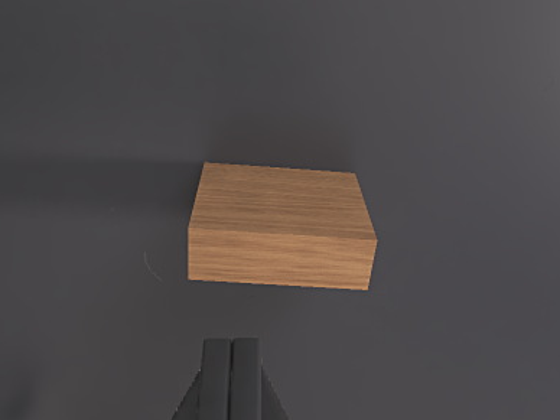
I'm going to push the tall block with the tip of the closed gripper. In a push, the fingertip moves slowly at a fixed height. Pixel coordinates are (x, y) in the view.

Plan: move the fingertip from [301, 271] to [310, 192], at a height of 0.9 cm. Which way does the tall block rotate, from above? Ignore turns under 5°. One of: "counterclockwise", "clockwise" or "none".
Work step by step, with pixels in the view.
In the view, it goes mostly up.
The center of mass is at [279, 221]. Projected to the push's height, it's at [278, 198].
The push's line passes right of the center of mass.
Pushing up, right of the center of mass, turns it counterclockwise.
Answer: counterclockwise
